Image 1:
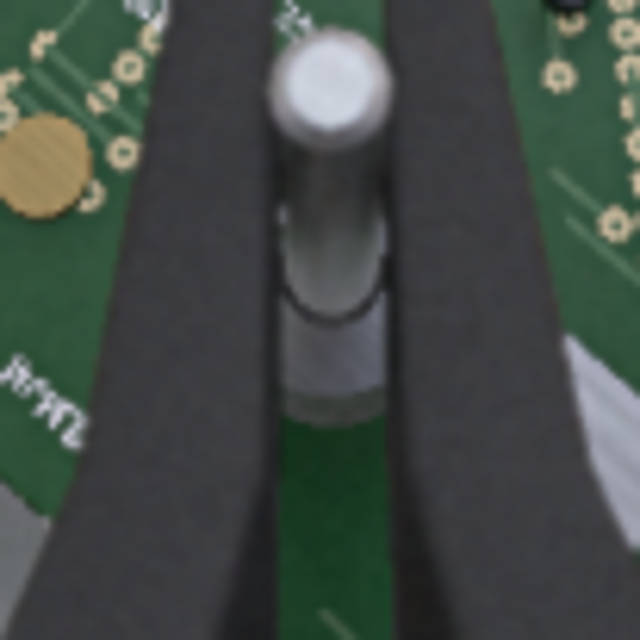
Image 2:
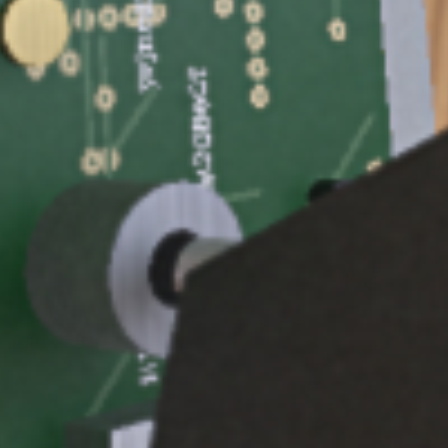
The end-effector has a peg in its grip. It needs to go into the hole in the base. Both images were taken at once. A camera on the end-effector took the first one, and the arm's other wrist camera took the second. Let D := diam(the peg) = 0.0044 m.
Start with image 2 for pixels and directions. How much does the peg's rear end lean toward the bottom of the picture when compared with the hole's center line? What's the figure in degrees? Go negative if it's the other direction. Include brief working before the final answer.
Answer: Leading end at x=197, y=272
10 mm back along its center line: x=294, y=280
If it were straight, that would be at x=293, y=281
The difference has a component of 0.3 px toward the top of the picture
At about 17.15 px/mm, that's 0.3 / 17.15 = 0.0 mm
Its rear end leans asin(0.0 / 10) = 0° that way
Final answer: 0
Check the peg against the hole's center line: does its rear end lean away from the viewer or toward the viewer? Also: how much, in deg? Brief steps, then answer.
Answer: Leading end at x=197, y=272
10 mm back along its center line: x=294, y=280
If it were straight, that would be at x=293, y=281
The difference has a component of 0.1 px away from the viewer
At about 12.4 px/mm, that's 0.1 / 12.4 = 0.0 mm
Its rear end leans asin(0.0 / 10) = 0° that way
Final answer: 0 deg
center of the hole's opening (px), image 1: x=331, y=273
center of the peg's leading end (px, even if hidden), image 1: x=332, y=267
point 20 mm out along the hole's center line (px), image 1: x=331, y=181
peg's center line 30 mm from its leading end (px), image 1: x=330, y=113
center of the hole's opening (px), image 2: x=179, y=269
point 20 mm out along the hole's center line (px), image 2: x=380, y=287
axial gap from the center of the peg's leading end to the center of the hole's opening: 2.0 mm
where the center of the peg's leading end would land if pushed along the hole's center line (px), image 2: x=178, y=270
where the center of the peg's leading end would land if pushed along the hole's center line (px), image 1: x=332, y=275
